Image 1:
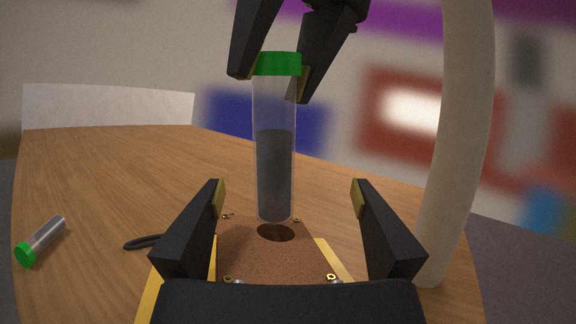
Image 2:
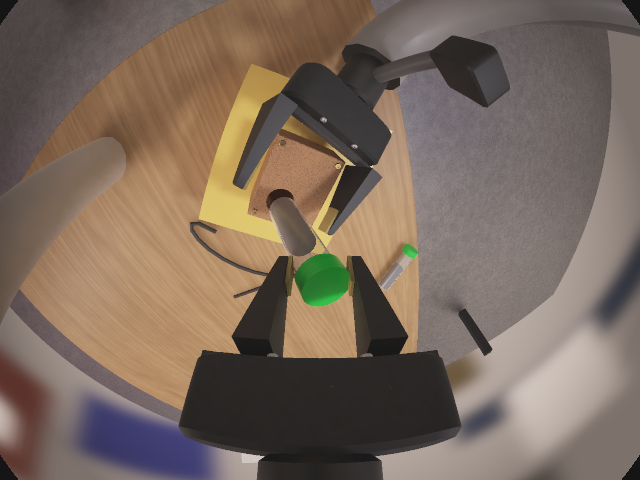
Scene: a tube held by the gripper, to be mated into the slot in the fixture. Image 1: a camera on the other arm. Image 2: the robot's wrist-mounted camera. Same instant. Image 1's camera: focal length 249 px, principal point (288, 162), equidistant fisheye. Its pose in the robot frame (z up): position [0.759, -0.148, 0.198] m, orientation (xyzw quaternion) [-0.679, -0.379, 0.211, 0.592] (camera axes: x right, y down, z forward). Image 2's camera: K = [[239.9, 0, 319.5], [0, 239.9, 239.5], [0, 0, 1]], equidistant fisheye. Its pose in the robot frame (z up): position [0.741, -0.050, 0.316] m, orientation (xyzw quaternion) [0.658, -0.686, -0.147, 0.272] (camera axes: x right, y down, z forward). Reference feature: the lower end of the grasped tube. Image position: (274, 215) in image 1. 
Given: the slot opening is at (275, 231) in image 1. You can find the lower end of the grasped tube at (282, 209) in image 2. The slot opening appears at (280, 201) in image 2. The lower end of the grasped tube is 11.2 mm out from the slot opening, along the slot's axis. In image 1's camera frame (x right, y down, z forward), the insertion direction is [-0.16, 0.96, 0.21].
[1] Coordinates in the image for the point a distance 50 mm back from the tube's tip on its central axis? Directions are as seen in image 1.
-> (274, 140)
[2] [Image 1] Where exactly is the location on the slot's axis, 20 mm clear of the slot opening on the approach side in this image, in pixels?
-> (280, 204)
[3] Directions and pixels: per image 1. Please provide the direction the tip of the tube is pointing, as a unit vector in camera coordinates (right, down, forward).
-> [-0.02, 0.94, 0.33]
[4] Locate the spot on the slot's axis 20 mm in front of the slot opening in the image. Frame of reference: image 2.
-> (281, 212)
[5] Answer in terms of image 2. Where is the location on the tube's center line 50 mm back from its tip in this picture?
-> (299, 240)
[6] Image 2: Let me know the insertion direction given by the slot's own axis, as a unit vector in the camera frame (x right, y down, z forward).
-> [-0.18, -0.56, 0.81]
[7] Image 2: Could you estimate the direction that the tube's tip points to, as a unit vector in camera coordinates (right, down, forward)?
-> [-0.36, -0.53, 0.77]
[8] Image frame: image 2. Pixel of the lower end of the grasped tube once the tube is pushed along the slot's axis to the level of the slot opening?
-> (282, 204)
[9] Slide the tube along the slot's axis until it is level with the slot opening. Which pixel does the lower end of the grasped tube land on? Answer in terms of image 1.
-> (272, 230)
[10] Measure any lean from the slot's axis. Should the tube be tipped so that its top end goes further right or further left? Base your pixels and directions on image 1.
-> right
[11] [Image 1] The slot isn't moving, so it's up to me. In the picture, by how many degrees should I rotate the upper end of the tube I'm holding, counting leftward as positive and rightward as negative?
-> -8°
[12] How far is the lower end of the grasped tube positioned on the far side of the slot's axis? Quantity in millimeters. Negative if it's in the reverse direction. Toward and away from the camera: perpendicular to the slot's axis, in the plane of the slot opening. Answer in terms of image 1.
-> 0.7
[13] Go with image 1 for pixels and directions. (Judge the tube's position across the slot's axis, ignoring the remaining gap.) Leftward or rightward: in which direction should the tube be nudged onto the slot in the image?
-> Rightward
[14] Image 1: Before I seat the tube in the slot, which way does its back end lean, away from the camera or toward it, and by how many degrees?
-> Toward the camera, by 7 degrees.
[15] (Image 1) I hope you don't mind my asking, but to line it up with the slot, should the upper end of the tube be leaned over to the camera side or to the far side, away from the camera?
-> Far side
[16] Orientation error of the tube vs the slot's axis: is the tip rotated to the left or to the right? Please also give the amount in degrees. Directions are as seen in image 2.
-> Left, 11°
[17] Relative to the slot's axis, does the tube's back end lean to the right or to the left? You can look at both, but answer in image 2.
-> Right
